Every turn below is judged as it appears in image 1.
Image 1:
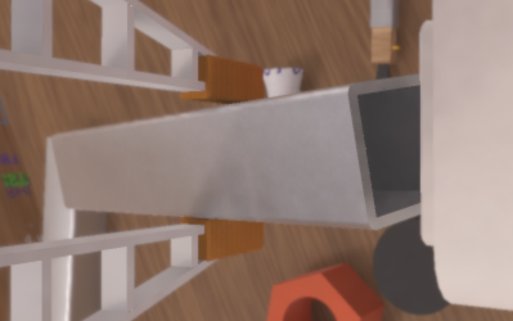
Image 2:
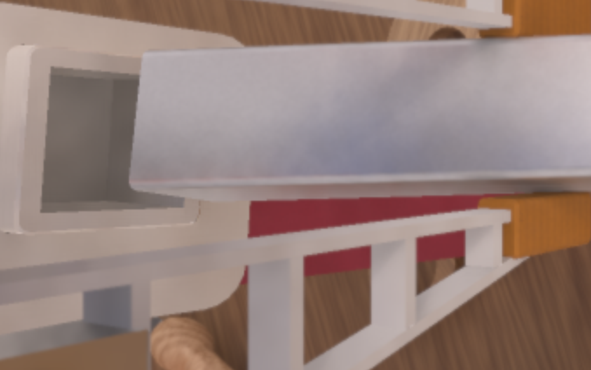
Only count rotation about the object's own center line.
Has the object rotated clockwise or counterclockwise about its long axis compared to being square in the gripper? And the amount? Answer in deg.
10.4 deg counterclockwise
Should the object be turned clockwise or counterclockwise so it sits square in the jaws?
Clockwise
